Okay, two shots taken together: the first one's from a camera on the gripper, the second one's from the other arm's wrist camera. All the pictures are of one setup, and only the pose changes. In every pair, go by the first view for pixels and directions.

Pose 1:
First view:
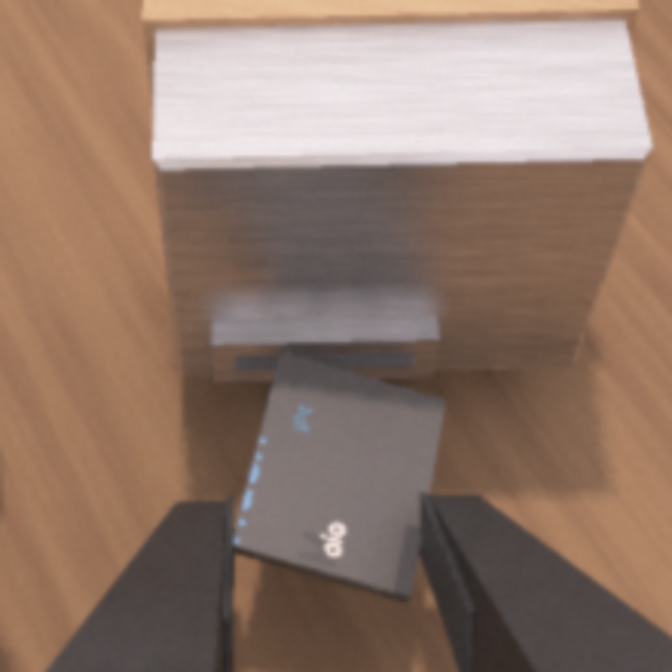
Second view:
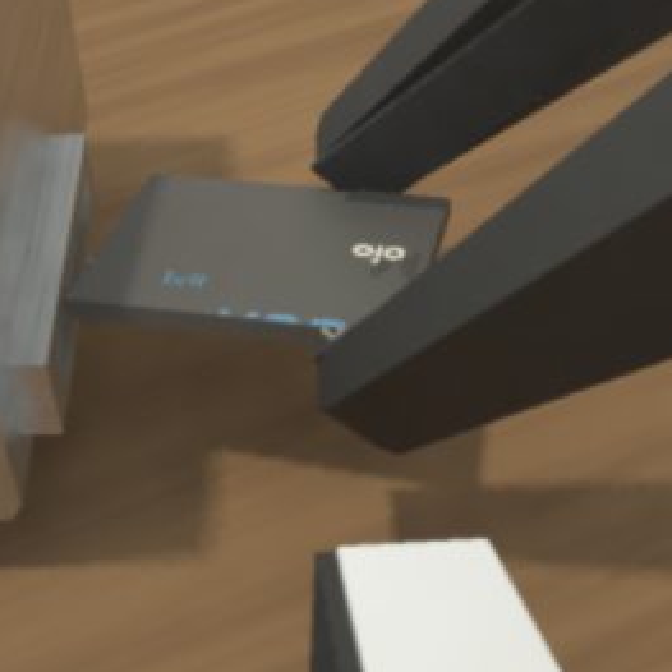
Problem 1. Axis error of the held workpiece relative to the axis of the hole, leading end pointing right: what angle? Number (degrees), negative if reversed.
13
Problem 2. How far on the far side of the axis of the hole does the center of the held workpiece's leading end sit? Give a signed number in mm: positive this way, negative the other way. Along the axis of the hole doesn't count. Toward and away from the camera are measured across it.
0.7
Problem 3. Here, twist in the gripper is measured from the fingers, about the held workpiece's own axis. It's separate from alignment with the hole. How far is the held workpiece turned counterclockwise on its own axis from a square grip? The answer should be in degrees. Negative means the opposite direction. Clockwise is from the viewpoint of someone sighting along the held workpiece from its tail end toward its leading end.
-12
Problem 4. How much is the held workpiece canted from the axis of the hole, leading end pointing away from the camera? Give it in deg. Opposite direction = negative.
5

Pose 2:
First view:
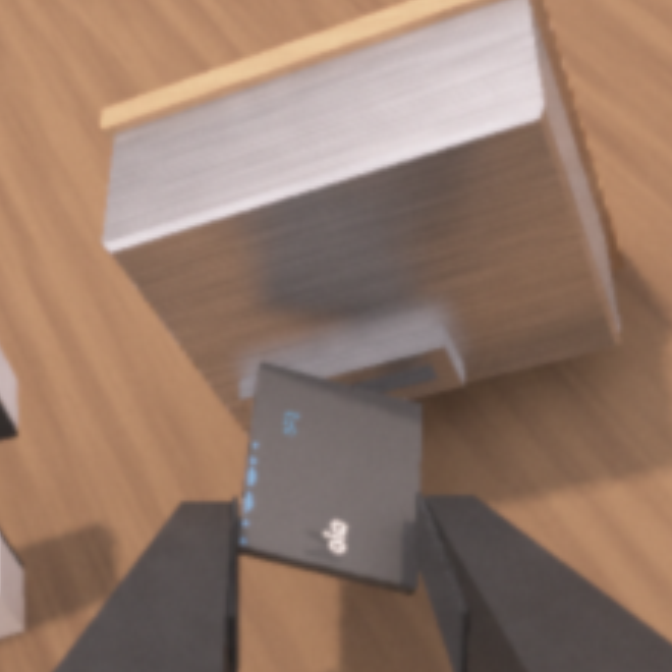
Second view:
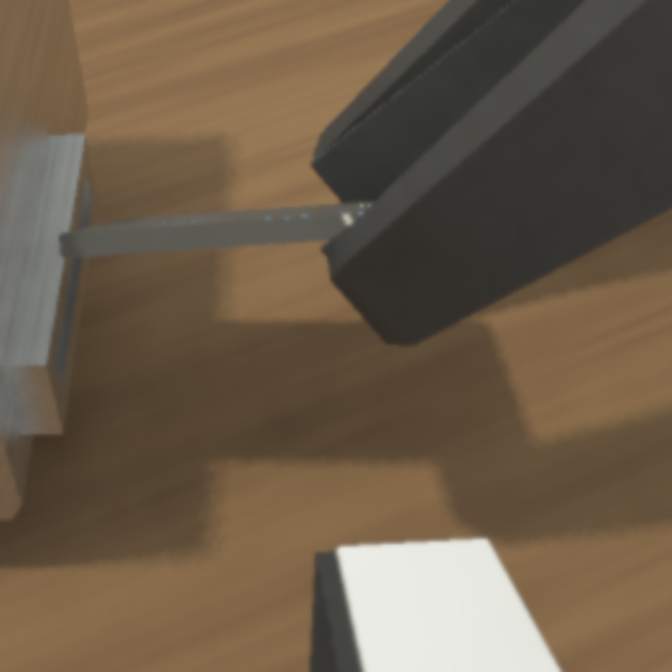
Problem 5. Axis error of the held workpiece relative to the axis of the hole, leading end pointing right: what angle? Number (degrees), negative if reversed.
4
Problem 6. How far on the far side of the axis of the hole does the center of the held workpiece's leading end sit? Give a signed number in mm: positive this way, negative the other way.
-4.7
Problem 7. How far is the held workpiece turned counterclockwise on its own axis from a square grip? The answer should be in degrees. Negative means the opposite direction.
-17
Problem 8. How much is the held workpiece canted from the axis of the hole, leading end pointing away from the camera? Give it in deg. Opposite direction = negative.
4

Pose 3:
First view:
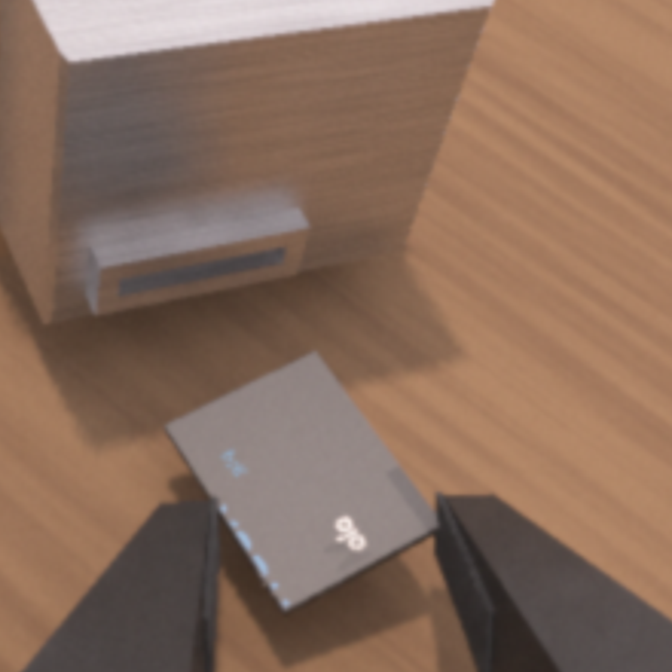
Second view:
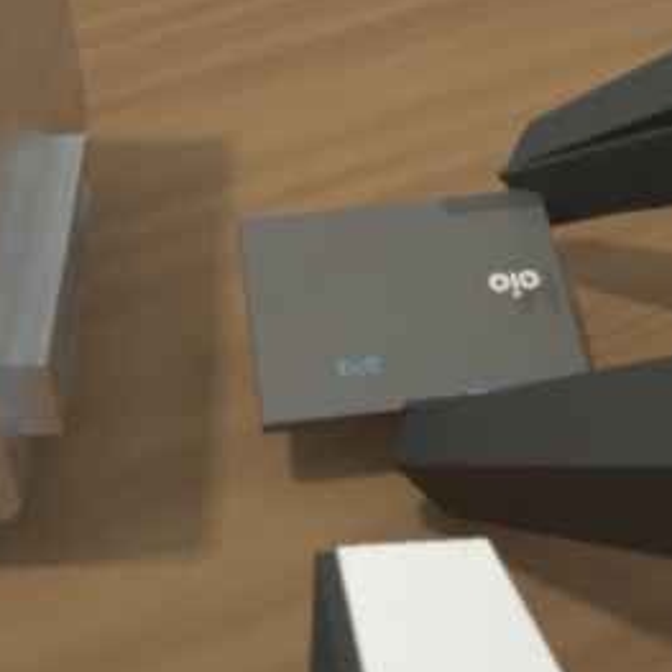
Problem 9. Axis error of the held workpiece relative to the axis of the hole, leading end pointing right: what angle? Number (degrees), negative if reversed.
-6
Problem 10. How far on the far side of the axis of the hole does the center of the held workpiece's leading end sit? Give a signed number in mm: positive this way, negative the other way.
6.1
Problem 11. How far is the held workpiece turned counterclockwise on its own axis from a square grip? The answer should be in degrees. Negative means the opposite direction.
0
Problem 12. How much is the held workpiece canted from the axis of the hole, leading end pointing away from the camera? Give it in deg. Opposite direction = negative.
-3
